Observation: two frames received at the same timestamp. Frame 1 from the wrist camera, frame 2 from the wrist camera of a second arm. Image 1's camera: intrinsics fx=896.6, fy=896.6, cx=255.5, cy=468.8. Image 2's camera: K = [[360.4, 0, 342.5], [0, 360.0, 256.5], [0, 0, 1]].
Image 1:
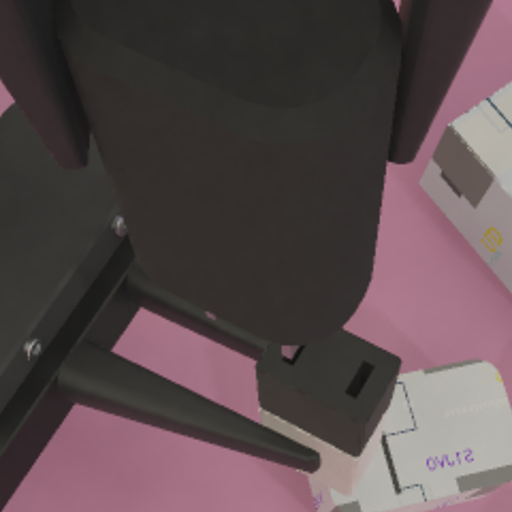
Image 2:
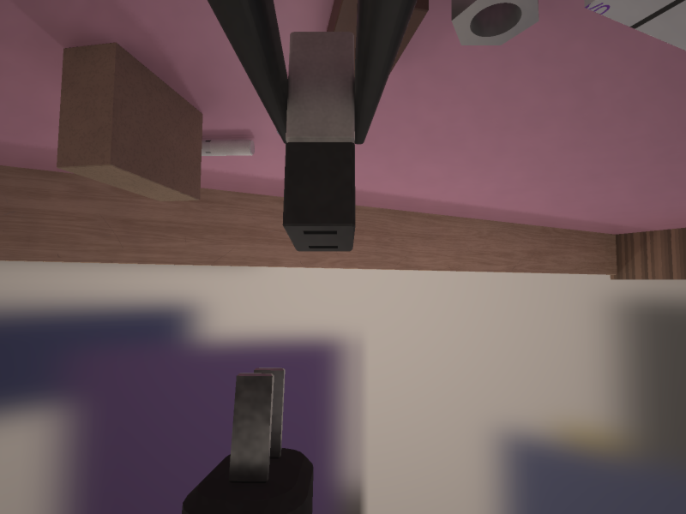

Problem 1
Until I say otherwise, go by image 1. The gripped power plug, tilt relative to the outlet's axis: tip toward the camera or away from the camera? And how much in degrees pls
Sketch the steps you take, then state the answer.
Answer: Tip at (259, 321)
50 mm back along its center line: (231, 76)
If it were straight, that would be at (239, 74)
The difference has a component of 1.9 px toward the camera
At about 8.8 px/mm, that's 1.9 / 8.8 = 0.2 mm
Its back end leans asin(0.2 / 50) = 0° that way
=> 0°
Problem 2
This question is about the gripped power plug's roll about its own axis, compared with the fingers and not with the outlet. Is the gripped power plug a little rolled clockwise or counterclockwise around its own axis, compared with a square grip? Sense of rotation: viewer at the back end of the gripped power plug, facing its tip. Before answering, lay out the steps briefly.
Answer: Across its tip, its midline runs from (218, 300) to (302, 342)
Square in the fingers, that would run from (211, 322) to (308, 320)
So it's rolled about 30° clockwise
=> Clockwise
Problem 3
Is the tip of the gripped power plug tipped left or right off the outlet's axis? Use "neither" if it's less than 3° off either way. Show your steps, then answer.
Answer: Tip at (259, 321)
50 mm back along its center line: (231, 76)
If it were straight, that would be at (239, 74)
The difference has a component of 8.2 px left
At about 10.71 px/mm, that's 8.2 / 10.71 = 0.8 mm
Its back end leans asin(0.8 / 50) = 1° that way, so its tip points right
=> neither
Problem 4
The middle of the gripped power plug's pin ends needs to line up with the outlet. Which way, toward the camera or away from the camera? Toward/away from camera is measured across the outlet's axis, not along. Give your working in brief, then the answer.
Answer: Image 1: tip at (259, 321), outlet at (328, 363)
Image 2: tip at (263, 370), outlet at (321, 240)
Let g be the gap along the axis, d the offset away from image 1's camera, and s the offset to the right in image 1
s ≈ -11.0 mm
In image 1 it looks 5.3 mm out along the axis: 0.41 g + 0.91 d + 0.08 s = 5.3
In image 2 it looks 25.4 mm out along the axis: 0.97 g - 0.14 d + 0.22 s = 25.4
Solving: g = 27.8 mm, d = -5.8 mm
=> Away
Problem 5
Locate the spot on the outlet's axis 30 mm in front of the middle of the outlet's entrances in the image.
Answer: (335, 277)
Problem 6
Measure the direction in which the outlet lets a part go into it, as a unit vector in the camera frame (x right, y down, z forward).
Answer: [0.04, 0.30, 0.95]
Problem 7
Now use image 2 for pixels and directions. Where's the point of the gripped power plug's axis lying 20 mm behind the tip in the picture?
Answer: (256, 485)
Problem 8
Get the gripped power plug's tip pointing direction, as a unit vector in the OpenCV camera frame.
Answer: [0.01, -0.97, 0.23]
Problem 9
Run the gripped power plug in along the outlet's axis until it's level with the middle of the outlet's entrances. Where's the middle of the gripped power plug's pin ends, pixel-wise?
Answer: (269, 232)
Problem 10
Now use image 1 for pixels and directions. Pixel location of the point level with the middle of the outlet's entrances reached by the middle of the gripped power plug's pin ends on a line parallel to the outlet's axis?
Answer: (265, 394)
